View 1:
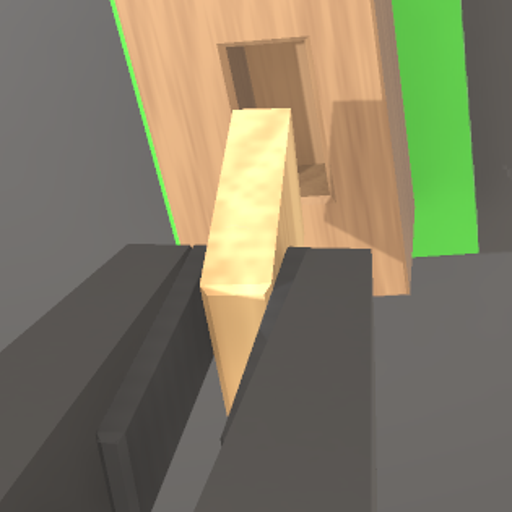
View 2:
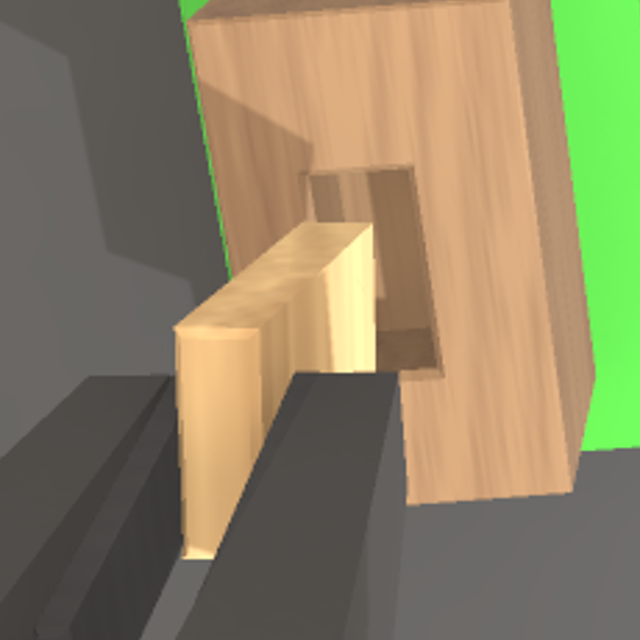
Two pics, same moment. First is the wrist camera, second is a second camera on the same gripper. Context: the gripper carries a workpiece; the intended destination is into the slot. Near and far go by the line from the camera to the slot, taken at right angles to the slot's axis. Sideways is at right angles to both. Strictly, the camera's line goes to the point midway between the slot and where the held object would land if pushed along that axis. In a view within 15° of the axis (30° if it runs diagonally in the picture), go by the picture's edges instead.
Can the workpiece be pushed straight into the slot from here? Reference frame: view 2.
No. Swing the workpiece's back end 7° right and 6° away from the camera, pivoting on its tip. Turn it 5° counterclockwise, as seen from its back end. Then slide it straight in.
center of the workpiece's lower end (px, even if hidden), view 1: (270, 171)
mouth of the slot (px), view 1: (279, 127)
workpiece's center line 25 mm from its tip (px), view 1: (248, 350)
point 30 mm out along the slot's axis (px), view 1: (228, 285)
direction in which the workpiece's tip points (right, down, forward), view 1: [-0.02, -0.67, 0.74]
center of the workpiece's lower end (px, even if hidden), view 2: (342, 316)
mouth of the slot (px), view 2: (372, 277)
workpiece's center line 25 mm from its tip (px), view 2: (222, 442)
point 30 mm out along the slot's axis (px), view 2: (270, 471)
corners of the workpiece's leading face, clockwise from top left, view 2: (313, 226), (367, 228), (371, 405), (317, 404)
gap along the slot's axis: 9 mm
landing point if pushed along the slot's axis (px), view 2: (367, 269)
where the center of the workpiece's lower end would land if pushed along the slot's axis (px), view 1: (282, 133)
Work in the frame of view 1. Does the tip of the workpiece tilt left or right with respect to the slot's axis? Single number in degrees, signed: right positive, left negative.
-6
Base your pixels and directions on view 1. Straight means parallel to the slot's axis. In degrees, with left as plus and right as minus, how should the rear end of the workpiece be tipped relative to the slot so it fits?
+6°
